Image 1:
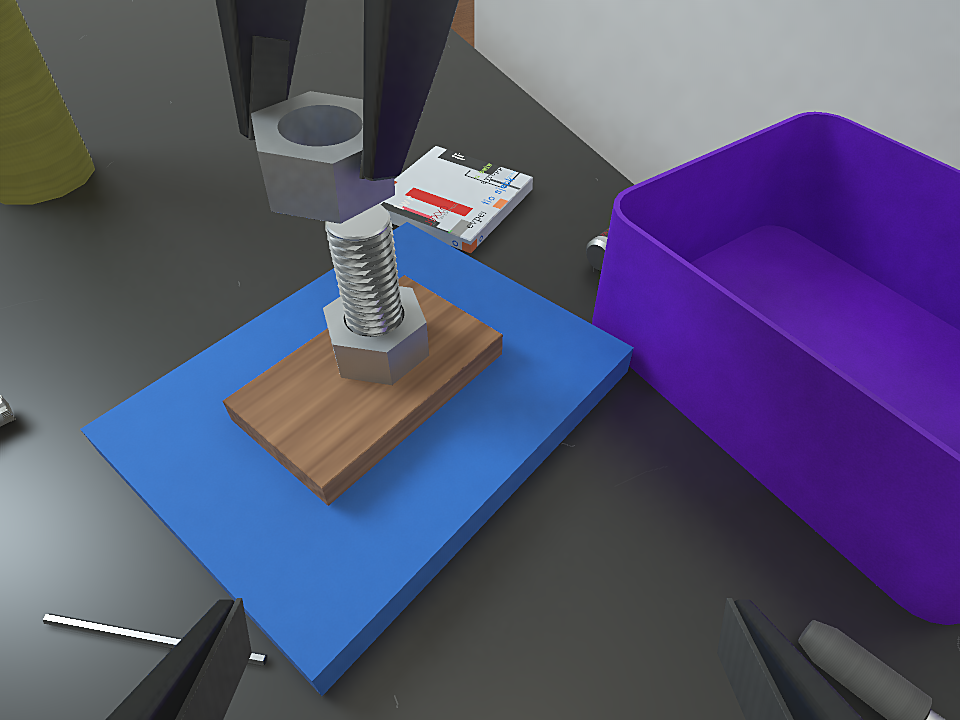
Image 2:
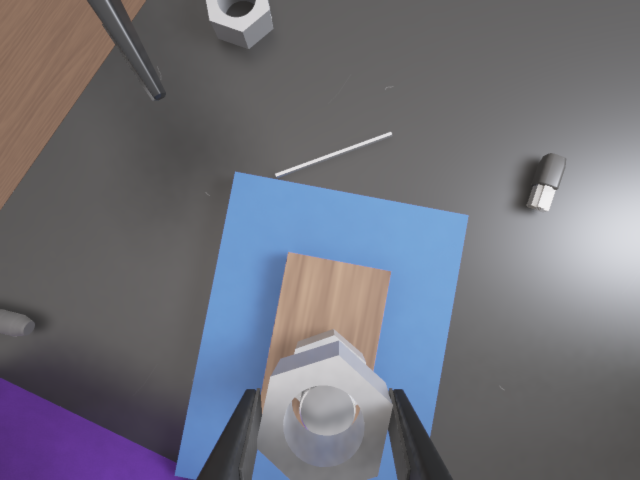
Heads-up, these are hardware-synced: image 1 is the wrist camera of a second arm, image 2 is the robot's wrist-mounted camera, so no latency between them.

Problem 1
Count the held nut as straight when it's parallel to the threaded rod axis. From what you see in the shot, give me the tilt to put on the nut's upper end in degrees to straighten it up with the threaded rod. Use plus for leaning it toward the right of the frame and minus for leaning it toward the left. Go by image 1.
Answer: -2.8°
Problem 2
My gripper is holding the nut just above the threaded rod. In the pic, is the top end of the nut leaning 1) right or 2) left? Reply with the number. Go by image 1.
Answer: 1
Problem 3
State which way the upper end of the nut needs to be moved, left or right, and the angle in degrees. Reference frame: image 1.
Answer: Left, 2.8 degrees
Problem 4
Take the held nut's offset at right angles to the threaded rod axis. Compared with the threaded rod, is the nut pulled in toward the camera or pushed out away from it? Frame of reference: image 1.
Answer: Pulled in
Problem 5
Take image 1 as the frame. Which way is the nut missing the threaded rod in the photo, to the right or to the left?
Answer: It's missing it to the left.
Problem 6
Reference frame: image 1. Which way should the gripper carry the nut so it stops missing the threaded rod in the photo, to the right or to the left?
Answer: It should carry it to the right.
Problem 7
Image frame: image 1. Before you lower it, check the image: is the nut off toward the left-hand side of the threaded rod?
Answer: Yes
